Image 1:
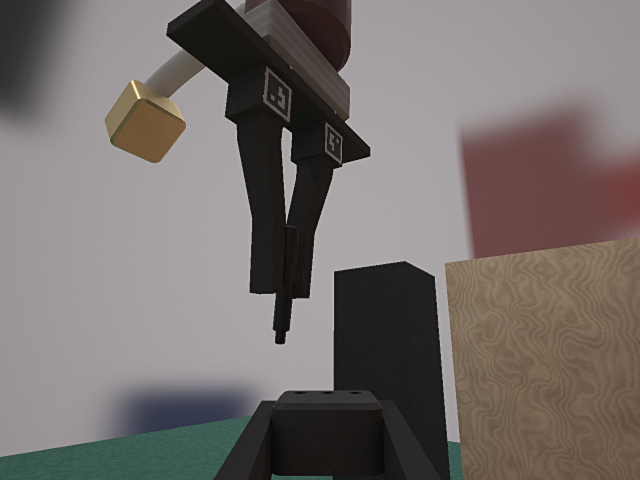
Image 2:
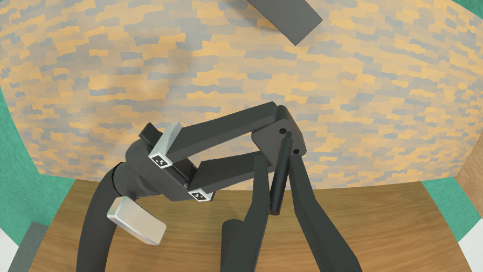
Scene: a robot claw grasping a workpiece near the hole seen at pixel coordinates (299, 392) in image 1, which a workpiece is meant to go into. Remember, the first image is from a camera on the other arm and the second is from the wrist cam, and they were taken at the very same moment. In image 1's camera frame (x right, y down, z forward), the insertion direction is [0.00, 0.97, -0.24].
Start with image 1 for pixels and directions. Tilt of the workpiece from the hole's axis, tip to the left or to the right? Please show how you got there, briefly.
Tip at [279, 342]
30 mm back along its center line: [286, 269]
If it were straight, that would be at [282, 269]
The difference has a component of 5.1 px to the right
At about 2.46 px/mm, that's 5.1 / 2.46 = 2.1 mm
Its back end leans asin(2.1 / 30) = 4° that way, so its tip points to the left
Answer: Left
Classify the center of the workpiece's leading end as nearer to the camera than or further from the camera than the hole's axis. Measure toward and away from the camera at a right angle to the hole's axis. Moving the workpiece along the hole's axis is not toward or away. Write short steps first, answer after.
Image 1: tip at [279, 342], hole at [299, 392]
Image 2: tip at [289, 133], hole at [282, 131]
Let g be the gap along the axis, d the offset away from image 1's camera, and s the offset to the right in image 1
s ≈ -8.2 mm
In image 1 it looks 18.8 mm out along the axis: 0.99 g + 0.15 d = 18.8
In image 2 it looks 3.5 mm across the axis (right is positive): 0.9 d + 0.43 s = 3.5
Solving: g = 17.8 mm, d = 7.8 mm
Answer: Further
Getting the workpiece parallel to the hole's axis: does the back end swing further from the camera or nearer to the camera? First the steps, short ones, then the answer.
If it were straight, the workpiece would be seen about 88° from end-on
It's seen about 67° from end-on
Its back end leans 88 - 67 = 21° nearer to the camera, so its tip points further from the camera
Answer: Further
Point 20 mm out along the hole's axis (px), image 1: [300, 337]
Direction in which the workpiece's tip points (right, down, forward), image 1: [-0.10, 0.99, 0.12]
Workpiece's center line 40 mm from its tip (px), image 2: [275, 198]
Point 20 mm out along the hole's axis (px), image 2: [286, 151]
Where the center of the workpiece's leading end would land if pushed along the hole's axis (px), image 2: [285, 116]
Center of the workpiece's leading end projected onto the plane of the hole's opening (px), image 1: [278, 389]
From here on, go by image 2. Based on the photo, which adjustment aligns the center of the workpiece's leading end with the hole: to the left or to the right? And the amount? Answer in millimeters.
Left, 3.7 mm
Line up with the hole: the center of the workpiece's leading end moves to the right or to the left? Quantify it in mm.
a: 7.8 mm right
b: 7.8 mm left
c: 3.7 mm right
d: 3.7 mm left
d
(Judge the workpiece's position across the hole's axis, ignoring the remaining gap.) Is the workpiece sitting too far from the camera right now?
No
